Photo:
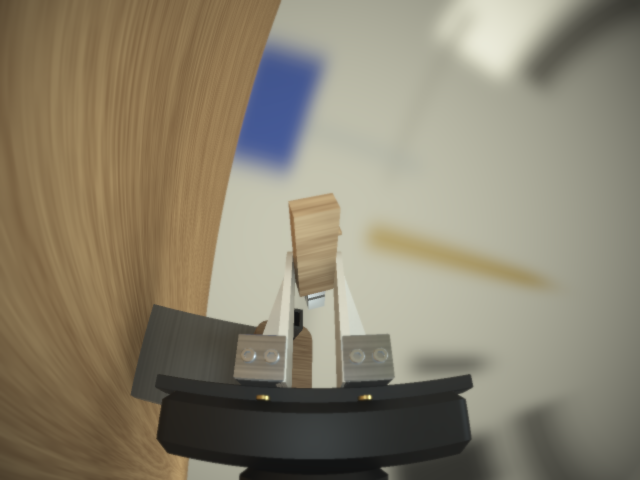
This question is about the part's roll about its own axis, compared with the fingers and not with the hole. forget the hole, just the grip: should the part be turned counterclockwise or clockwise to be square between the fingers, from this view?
clockwise
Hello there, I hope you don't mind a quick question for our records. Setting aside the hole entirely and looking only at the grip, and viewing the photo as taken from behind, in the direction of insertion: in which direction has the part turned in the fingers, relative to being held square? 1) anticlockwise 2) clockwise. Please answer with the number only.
1
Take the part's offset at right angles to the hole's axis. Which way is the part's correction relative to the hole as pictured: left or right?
Left
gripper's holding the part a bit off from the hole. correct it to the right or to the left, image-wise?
to the left
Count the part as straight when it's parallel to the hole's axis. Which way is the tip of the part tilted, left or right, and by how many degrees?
Right, 20 degrees
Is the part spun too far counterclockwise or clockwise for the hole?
Counterclockwise
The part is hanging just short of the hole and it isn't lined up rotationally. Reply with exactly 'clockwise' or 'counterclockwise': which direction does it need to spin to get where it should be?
clockwise
